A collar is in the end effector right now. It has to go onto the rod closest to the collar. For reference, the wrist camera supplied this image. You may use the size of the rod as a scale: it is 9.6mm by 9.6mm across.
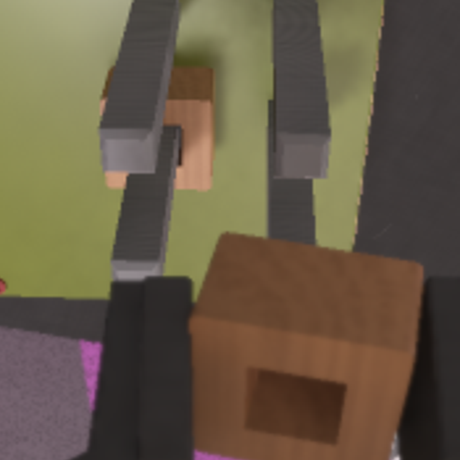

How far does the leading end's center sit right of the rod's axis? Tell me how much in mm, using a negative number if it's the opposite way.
0.6

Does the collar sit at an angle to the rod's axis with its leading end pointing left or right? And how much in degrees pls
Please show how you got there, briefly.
Leading end at (313, 318)
10 mm back along its center line: (301, 373)
If it were straight, that would be at (315, 375)
The difference has a component of 14.6 px left
At about 7.9 px/mm, that's 14.6 / 7.9 = 1.8 mm
Its tail end leans asin(1.8 / 10) = 10° that way, so its leading end points right
Answer: Right, 10°

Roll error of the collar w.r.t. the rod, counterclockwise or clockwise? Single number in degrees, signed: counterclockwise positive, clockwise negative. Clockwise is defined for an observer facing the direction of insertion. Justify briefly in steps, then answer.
Across its leading end, its midline runs from (218, 302) to (409, 335)
Matched to the rod, that would run from (218, 302) to (409, 335)
So it's rolled about 0°
Answer: 0

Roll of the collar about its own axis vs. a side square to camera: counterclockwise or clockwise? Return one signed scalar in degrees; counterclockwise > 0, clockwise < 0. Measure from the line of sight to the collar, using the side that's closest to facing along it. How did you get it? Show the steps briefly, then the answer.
Across its leading end, its midline runs from (218, 302) to (409, 335)
Square to the camera, that would run from (218, 297) to (408, 340)
So it's rolled about 4° counterclockwise
Answer: 4

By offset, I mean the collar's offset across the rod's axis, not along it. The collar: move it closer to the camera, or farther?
Farther
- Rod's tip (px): (302, 160)
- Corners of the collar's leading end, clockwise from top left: (219, 228), (425, 262), (395, 397), (217, 366)
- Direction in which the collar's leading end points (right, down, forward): [0.23, -0.70, 0.68]
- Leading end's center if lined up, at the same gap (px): (310, 357)
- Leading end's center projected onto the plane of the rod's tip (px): (303, 124)
